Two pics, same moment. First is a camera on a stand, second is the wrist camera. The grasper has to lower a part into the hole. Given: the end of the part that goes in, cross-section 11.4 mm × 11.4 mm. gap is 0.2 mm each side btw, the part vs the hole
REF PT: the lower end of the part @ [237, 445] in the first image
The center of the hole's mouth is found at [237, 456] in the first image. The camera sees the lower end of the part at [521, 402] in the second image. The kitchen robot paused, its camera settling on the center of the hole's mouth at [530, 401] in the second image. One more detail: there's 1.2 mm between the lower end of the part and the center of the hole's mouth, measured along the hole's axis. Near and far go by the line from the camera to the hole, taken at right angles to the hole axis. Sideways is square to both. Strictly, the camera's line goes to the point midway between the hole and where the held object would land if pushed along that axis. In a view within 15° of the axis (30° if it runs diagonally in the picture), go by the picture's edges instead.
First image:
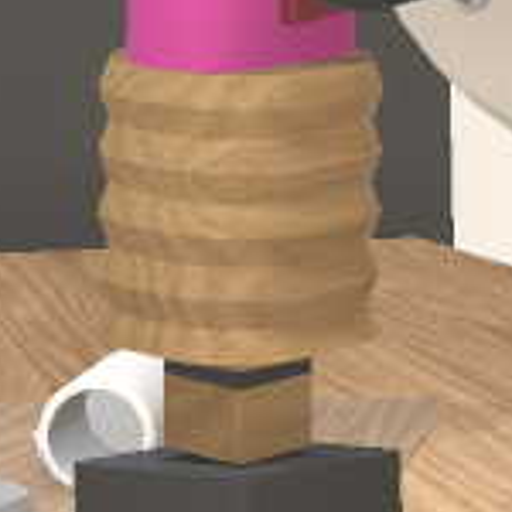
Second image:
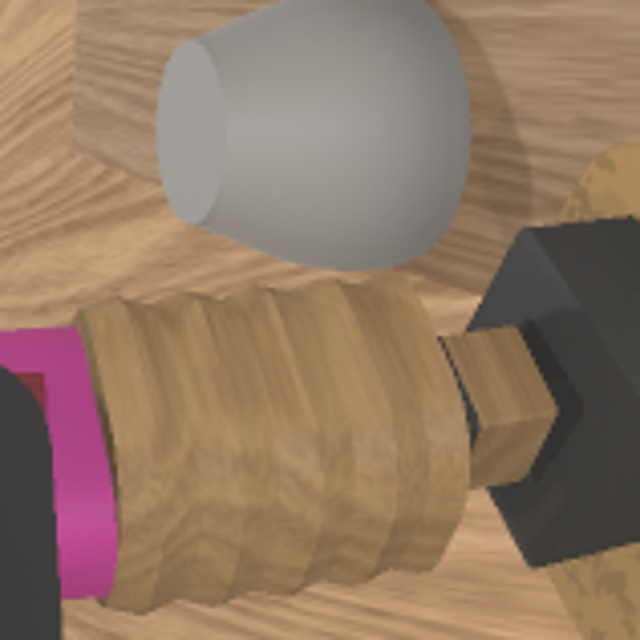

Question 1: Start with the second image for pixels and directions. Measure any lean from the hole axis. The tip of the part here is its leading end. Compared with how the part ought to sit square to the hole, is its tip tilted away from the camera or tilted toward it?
Toward it
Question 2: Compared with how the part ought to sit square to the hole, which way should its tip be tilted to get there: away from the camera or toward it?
Away from the camera
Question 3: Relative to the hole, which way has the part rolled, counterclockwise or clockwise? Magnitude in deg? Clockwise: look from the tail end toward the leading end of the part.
0°
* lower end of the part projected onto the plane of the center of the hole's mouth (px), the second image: [530, 401]
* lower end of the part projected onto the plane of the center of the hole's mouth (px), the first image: [237, 456]
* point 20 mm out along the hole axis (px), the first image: [233, 266]
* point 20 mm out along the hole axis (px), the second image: [347, 429]
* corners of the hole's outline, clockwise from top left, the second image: [528, 317], [583, 408], [532, 483], [482, 394]
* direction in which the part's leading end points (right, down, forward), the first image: [-0.03, 0.99, 0.17]
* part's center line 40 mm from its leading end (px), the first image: [241, 69]
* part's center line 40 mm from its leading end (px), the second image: [105, 457]
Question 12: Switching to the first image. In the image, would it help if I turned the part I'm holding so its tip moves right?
Yes
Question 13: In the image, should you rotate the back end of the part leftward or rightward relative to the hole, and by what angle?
Leftward, 2°
